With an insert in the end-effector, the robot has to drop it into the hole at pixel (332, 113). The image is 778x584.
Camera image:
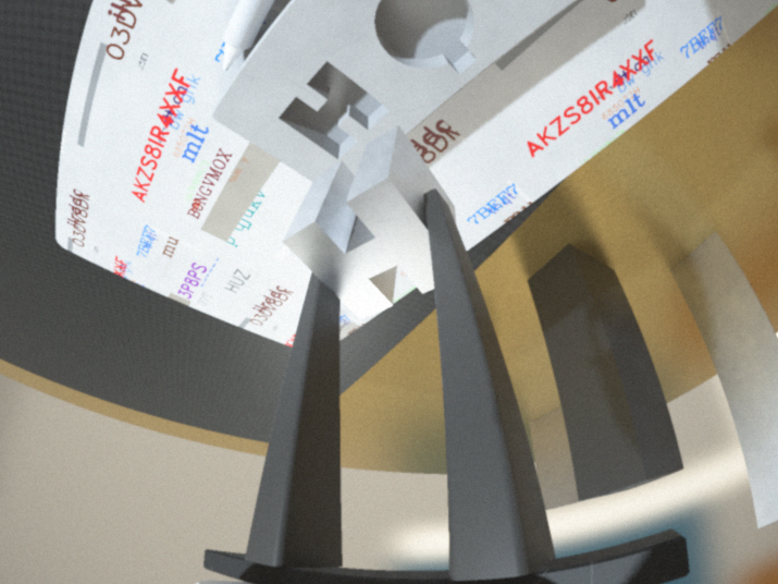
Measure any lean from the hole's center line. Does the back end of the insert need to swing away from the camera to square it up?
Yes
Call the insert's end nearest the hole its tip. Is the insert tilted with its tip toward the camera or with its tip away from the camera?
It's tilted 7° with its tip away from the camera.
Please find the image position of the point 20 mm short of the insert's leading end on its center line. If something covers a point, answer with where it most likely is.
(378, 222)
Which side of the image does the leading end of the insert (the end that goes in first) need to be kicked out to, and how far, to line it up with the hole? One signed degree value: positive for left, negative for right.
8°
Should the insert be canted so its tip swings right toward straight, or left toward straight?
Left
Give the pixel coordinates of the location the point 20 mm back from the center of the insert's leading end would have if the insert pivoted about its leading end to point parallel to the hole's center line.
(386, 228)
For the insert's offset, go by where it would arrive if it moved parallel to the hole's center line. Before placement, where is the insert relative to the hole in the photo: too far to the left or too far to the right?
It's too far to the right.
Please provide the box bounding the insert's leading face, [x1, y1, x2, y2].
[321, 125, 449, 246]
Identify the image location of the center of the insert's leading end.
(384, 191)
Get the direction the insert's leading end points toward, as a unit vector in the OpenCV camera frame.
[0.14, -0.68, 0.72]
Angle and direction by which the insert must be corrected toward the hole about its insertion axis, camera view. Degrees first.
11° counterclockwise
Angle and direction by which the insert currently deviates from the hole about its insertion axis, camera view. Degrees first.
11° clockwise
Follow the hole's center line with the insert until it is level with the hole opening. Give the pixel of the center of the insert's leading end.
(380, 115)
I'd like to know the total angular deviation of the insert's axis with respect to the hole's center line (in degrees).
10
